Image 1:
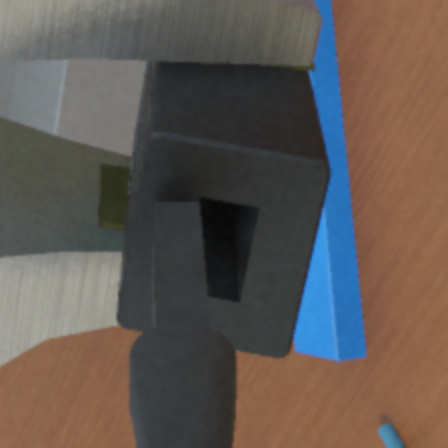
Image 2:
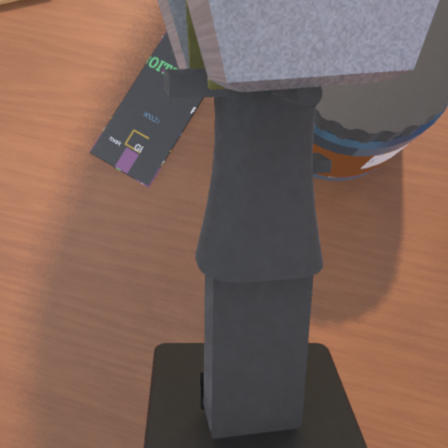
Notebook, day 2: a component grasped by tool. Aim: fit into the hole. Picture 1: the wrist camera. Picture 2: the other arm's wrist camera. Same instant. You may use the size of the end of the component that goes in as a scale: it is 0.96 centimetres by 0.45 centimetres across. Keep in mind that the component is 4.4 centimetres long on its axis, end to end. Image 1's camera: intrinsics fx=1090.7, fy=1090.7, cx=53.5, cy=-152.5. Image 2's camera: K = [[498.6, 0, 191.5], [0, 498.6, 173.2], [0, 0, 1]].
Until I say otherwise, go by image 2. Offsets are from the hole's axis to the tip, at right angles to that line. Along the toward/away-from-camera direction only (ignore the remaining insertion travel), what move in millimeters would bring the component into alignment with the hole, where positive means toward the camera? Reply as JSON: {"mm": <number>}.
{"mm": -4}

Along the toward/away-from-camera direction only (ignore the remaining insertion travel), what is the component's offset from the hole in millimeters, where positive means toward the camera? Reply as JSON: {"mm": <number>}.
{"mm": 4}

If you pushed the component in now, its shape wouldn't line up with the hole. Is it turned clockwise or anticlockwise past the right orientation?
It's turned anticlockwise past it.

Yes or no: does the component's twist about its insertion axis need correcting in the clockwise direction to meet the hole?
Yes

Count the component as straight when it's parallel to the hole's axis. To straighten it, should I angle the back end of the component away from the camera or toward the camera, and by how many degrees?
Toward the camera, 2.6 degrees

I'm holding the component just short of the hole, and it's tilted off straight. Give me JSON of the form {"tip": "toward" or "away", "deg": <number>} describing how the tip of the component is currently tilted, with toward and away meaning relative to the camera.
{"tip": "toward", "deg": 2.6}

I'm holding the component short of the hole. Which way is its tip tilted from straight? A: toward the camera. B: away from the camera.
A
